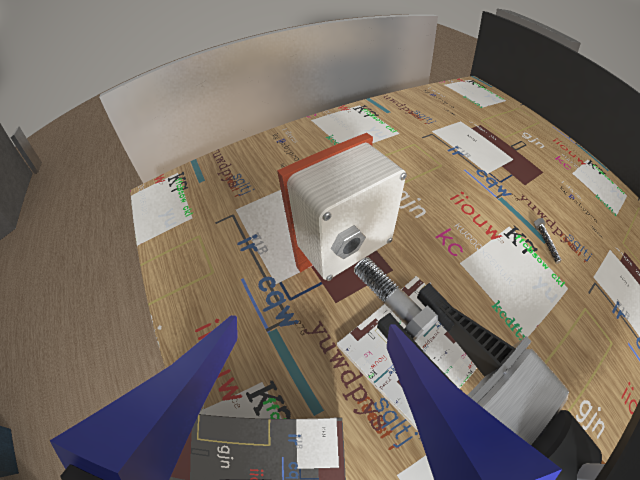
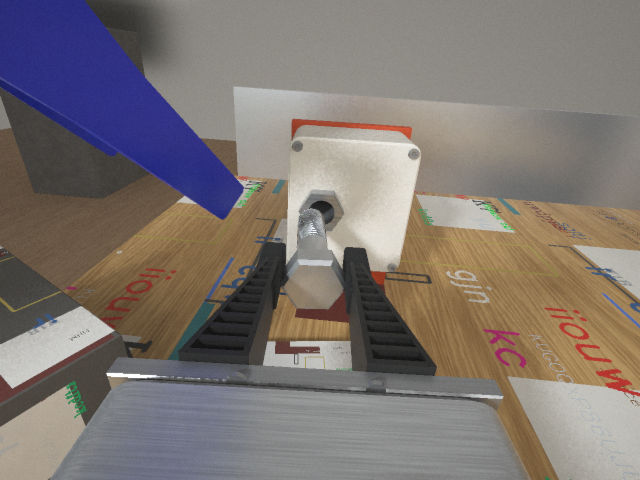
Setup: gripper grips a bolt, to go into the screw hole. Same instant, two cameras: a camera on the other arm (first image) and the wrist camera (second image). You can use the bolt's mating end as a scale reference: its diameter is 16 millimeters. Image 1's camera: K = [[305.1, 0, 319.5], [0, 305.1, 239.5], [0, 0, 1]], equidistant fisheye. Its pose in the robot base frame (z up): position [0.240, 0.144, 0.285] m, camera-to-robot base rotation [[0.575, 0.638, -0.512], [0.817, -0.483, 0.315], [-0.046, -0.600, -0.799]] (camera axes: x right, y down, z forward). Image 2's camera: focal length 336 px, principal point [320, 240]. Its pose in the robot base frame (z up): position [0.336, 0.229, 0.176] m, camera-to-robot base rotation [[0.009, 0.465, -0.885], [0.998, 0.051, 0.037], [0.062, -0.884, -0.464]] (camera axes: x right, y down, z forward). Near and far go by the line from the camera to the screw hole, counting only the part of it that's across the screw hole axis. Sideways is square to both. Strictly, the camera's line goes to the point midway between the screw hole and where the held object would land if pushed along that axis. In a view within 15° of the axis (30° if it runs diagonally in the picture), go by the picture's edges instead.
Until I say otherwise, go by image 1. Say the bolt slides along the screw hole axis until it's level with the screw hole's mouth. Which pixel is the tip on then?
[345, 247]

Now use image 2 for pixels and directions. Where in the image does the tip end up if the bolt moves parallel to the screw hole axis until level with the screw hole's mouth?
[312, 207]

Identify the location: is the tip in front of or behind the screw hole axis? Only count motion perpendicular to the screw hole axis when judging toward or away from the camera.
in front

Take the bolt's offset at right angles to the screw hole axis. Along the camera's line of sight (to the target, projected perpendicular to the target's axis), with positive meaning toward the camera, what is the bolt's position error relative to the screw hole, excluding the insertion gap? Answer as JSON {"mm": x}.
{"mm": 3}

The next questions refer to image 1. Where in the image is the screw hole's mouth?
[351, 246]

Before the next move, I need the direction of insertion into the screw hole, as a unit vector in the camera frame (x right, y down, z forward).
[-0.55, -0.65, 0.52]

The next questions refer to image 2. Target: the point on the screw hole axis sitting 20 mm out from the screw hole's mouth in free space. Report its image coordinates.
[321, 226]

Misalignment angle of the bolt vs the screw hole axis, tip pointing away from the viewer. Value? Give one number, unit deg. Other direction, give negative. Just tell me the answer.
0

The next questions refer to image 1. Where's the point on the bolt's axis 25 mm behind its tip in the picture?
[383, 287]

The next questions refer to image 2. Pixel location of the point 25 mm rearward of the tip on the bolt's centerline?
[311, 239]

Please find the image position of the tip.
[311, 220]

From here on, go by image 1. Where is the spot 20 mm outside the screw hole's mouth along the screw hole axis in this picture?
[367, 263]

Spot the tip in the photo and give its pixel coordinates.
[361, 264]

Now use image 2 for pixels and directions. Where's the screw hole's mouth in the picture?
[321, 213]

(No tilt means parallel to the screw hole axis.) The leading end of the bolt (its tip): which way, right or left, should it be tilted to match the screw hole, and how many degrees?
Right, 3°

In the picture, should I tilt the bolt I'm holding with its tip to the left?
No
